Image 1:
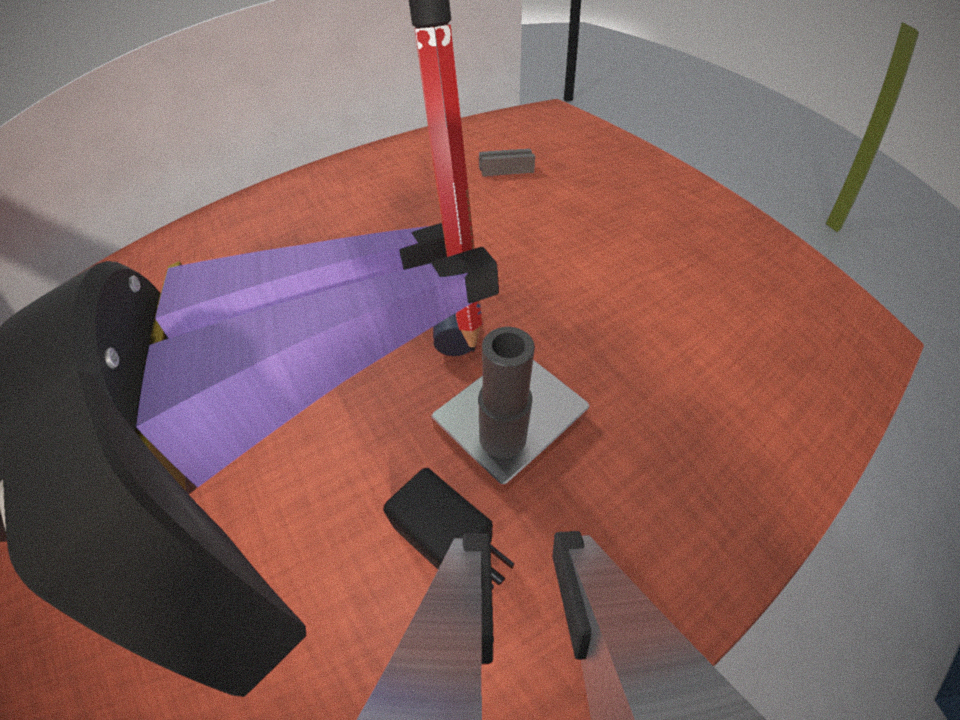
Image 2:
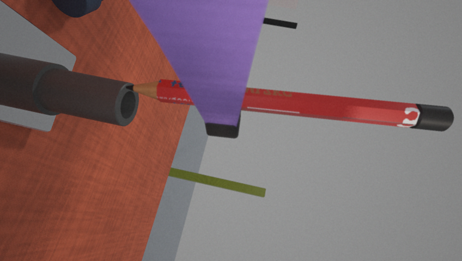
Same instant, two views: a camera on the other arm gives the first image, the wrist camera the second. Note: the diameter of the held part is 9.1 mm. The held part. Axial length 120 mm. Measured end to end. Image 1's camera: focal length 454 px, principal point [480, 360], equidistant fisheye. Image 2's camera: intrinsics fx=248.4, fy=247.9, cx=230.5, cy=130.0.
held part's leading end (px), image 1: [473, 351]
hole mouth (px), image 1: [508, 345]
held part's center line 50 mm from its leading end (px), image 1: [457, 230]
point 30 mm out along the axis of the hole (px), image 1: [511, 285]
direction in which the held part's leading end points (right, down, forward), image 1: [0.08, 0.67, 0.73]
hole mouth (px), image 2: [128, 104]
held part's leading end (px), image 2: [126, 87]
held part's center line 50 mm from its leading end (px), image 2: [252, 99]
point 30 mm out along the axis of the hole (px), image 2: [192, 118]
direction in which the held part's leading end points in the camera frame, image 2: [-0.99, -0.11, 0.07]
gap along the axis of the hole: 0.005 m
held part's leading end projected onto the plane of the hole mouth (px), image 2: [115, 85]
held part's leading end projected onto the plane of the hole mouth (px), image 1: [473, 359]
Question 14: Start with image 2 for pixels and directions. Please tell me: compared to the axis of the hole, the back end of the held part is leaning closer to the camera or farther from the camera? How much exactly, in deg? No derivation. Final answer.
farther, 1 degree
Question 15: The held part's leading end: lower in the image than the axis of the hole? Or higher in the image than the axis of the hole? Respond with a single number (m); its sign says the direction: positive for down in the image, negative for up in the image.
-0.007
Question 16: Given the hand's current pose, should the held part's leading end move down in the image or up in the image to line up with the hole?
down
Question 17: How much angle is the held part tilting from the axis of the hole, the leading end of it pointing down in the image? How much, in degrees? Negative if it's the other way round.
5
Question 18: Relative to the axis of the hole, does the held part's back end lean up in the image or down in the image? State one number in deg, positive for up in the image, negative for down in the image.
5
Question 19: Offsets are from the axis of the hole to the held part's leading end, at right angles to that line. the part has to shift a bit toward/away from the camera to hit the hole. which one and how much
away, 13 mm
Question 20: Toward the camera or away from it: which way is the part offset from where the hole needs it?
Toward
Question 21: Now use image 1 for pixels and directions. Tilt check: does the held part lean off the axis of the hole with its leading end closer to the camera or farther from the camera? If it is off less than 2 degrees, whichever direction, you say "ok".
closer
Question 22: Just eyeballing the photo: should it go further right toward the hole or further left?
It should go further right.
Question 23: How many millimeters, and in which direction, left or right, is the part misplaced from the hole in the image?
13 mm, left
